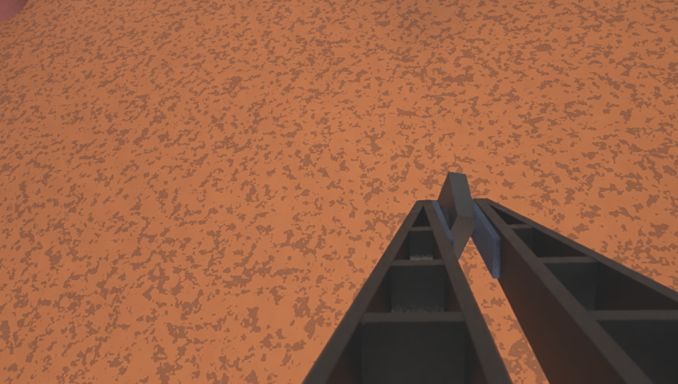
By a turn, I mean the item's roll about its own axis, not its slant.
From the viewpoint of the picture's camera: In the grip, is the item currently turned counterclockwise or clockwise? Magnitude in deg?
clockwise, 14 degrees
